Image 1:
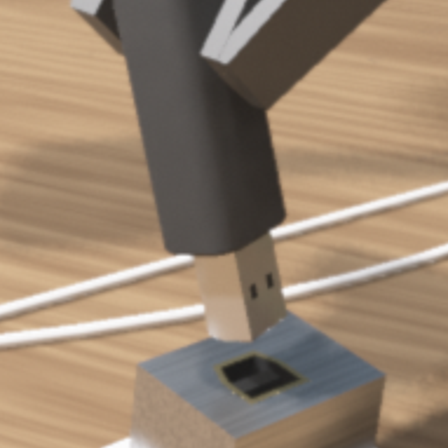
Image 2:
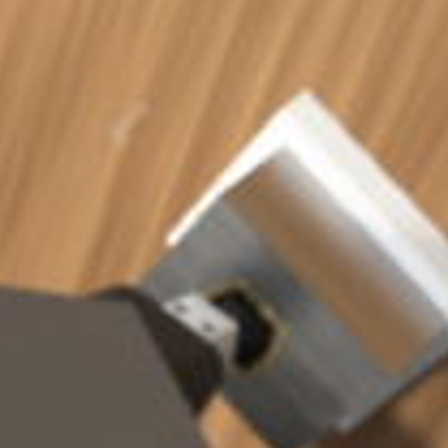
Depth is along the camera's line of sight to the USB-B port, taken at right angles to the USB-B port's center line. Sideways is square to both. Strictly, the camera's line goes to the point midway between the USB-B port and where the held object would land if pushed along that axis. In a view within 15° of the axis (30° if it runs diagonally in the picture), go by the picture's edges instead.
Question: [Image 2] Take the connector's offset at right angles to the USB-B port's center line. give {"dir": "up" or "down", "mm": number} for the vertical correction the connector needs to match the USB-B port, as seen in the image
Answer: {"dir": "down", "mm": 2}

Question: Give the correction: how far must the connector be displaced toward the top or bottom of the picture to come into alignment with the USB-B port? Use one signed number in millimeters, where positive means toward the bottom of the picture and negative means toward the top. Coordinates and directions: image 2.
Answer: +2 mm

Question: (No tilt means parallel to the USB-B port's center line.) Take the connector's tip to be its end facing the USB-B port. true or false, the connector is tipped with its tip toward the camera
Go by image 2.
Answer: false

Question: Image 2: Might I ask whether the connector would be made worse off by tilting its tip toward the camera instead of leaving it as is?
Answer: No

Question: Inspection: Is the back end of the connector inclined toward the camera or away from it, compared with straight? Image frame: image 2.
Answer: The back end is inclined 19° toward the camera.

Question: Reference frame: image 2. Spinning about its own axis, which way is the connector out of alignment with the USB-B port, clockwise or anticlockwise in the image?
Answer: It's out anticlockwise.

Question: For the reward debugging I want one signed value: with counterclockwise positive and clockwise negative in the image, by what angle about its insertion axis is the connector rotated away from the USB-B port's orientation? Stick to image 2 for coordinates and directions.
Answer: 15°

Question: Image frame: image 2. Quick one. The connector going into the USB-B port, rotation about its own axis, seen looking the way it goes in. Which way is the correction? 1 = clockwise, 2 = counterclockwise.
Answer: 1

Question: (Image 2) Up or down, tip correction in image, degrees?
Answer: Up 6°

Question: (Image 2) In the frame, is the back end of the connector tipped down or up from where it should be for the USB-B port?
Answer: up

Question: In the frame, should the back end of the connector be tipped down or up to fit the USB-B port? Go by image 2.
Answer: down

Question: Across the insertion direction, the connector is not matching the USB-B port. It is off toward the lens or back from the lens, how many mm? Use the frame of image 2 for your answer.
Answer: Toward the lens, 1 mm.
